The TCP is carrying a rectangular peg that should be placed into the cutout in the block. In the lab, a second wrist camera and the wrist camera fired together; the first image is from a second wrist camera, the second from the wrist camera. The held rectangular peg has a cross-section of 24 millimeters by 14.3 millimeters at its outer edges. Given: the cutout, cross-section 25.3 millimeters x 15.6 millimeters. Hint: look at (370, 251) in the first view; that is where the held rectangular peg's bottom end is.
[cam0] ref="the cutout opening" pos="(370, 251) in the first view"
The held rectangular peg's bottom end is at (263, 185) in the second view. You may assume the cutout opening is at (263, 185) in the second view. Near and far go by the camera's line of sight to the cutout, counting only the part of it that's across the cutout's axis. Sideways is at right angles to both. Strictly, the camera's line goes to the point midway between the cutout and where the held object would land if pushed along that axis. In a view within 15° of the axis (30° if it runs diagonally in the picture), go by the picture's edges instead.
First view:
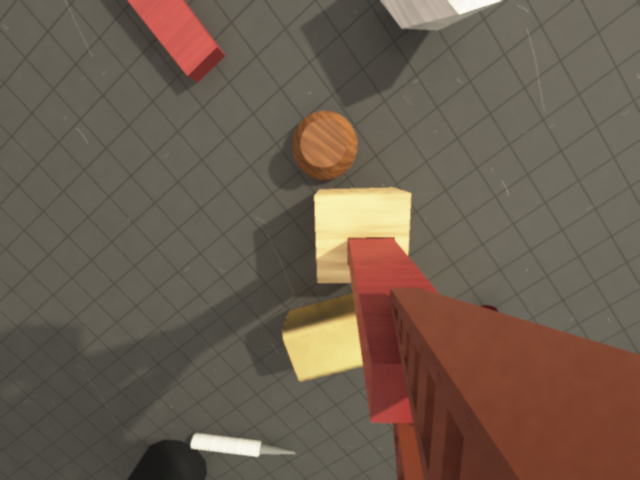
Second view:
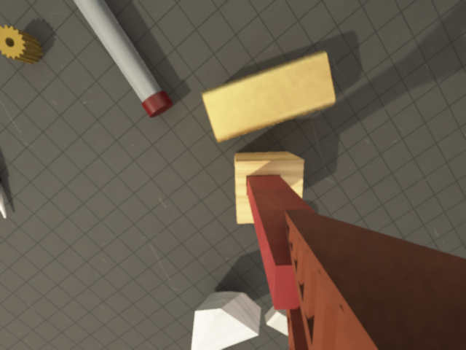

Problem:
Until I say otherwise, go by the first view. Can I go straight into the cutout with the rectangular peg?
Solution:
Yes. It's lined up and straight, so guide it straight in.
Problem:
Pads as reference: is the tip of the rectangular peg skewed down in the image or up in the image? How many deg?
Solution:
0°
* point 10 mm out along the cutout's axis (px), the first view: (373, 256)
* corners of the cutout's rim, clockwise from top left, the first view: (347, 237), (394, 236), (393, 264), (347, 265)
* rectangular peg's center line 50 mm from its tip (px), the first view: (385, 286)
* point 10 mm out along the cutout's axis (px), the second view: (265, 188)
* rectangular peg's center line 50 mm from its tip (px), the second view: (276, 210)
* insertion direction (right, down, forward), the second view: [-0.01, -0.25, 0.97]
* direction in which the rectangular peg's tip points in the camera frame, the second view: [-0.01, -0.24, 0.97]
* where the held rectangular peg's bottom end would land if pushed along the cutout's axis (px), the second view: (263, 185)
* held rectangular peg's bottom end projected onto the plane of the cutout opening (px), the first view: (370, 251)
